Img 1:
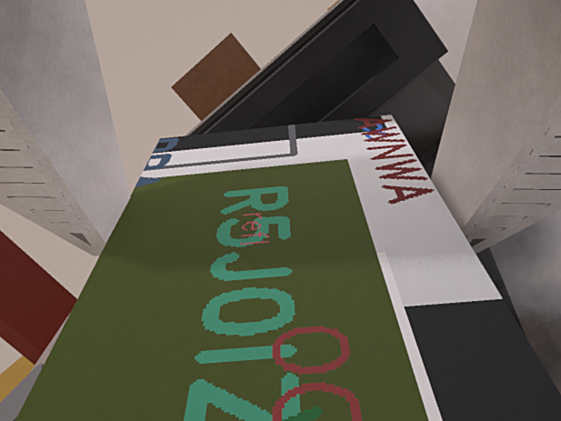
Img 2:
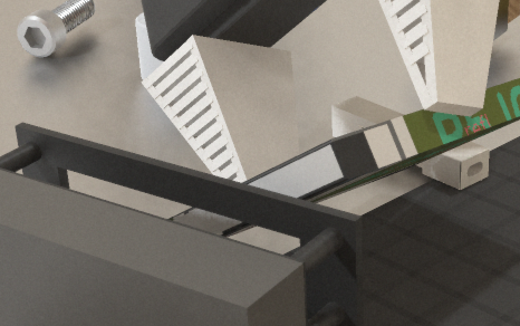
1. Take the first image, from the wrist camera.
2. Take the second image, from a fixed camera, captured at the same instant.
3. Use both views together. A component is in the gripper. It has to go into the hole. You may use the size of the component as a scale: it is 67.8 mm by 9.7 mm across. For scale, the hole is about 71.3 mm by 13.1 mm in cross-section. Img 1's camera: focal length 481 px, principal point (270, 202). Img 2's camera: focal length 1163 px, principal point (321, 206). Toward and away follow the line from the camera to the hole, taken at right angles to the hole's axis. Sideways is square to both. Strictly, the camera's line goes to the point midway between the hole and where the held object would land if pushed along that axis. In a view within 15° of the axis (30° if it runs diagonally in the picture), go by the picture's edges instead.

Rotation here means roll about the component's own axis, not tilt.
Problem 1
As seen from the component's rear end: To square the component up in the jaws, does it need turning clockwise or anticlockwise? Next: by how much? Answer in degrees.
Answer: 7 degrees clockwise
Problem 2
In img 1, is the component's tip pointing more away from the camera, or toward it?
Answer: away
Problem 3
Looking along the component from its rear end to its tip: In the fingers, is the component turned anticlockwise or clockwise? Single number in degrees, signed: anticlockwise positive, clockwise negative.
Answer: +7
